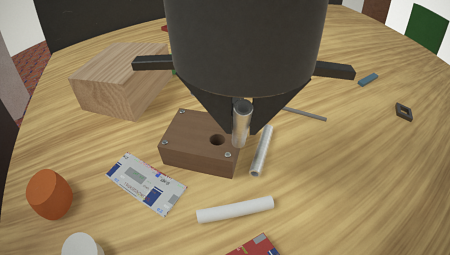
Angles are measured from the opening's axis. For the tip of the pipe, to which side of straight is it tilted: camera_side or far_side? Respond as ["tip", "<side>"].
["tip", "far_side"]

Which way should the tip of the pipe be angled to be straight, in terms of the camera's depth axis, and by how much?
Toward the camera, 23°

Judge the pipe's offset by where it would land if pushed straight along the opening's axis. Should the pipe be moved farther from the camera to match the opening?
Yes

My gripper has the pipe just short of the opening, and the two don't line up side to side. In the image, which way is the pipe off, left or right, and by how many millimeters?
Right, 18 mm
